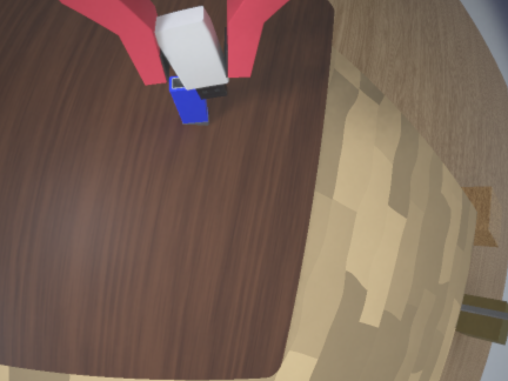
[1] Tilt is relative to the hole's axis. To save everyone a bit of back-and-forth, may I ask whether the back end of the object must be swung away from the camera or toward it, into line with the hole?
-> Toward
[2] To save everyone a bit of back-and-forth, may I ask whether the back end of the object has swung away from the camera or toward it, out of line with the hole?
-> Away
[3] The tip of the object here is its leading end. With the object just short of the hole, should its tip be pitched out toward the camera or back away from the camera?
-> Back away from the camera
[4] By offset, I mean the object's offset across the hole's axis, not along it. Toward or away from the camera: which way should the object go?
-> Away from the camera
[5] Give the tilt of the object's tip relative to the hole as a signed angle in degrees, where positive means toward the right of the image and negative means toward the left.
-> +10.7°
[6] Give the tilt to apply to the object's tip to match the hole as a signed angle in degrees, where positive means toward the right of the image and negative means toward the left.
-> -10.7°
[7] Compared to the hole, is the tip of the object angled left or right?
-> Right.
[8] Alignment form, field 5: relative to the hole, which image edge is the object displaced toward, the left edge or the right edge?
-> Right edge
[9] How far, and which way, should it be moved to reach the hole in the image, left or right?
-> 11.4 mm left
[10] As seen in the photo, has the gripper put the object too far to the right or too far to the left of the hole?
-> It has put it too far to the right.
